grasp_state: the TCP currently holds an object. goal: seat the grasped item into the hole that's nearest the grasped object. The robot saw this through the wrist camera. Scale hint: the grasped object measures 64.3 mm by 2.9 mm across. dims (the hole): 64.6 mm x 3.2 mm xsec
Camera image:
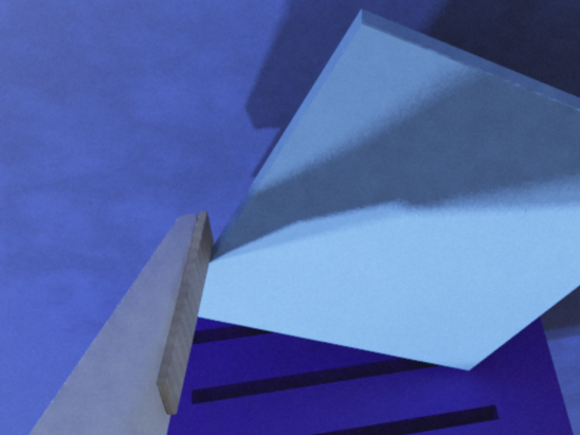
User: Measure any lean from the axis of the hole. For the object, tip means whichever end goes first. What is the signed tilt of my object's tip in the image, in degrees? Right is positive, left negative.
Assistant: -29.4°
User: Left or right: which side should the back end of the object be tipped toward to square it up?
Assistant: Left
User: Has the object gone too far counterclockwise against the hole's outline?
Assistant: No
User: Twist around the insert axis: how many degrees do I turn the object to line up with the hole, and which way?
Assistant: 7.1°, counterclockwise
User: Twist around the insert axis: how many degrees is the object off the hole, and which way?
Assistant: 7.1°, clockwise
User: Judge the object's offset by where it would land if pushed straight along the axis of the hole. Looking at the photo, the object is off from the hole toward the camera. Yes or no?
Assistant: No
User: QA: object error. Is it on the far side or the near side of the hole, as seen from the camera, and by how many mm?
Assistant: Far side, 2 mm
